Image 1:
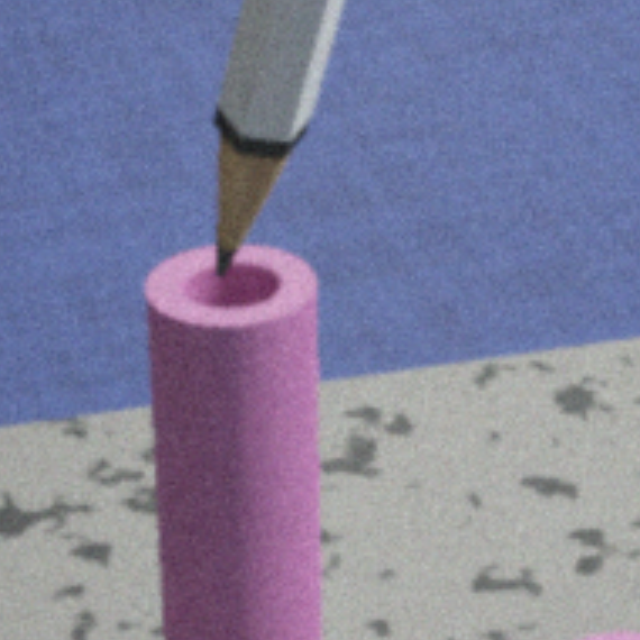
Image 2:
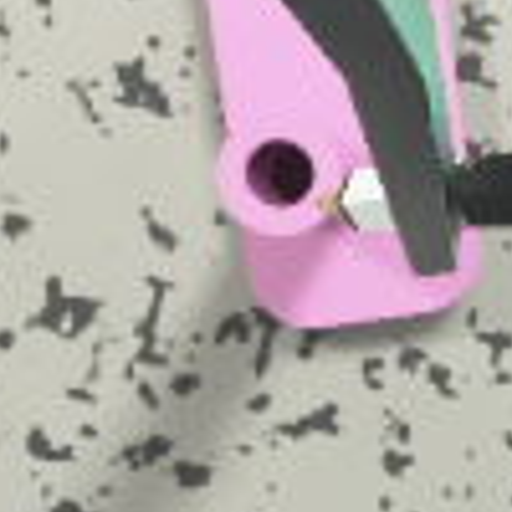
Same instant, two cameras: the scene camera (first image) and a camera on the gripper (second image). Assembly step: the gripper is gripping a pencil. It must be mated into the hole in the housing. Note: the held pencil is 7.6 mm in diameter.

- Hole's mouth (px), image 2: (279,174)
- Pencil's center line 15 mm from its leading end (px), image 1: (253,150)
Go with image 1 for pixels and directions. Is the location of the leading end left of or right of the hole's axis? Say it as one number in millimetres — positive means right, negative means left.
-0.9
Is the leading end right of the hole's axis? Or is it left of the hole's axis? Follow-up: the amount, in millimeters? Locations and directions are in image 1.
0.9 mm left
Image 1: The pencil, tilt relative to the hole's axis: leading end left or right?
Left
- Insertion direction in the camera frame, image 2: [-0.14, -0.07, 0.99]
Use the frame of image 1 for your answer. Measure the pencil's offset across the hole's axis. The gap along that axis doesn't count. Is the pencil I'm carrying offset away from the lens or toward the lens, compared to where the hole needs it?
It's offset toward the lens.
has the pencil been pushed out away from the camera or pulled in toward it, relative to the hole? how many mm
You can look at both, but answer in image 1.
pulled in toward the camera, 5.8 mm
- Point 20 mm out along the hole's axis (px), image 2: (261,174)
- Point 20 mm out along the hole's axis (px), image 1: (224,75)
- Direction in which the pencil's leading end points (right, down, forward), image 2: [-0.50, -0.02, 0.87]
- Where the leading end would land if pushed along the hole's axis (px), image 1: (221,317)
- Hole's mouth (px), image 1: (231,284)
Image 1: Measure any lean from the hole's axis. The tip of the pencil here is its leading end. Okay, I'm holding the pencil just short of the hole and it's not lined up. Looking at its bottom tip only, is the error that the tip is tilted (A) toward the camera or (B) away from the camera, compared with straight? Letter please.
B
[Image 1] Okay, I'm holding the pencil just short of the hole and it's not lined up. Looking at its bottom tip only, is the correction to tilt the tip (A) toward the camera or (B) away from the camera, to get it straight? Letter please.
A
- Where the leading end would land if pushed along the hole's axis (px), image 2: (320,202)
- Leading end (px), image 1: (220,274)
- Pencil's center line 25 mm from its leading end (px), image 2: (392,198)
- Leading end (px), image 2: (317,203)
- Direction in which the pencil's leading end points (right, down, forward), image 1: [-0.27, 0.70, 0.66]
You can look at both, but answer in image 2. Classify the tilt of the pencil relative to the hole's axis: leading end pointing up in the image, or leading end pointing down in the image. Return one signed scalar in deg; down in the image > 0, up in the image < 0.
2.0
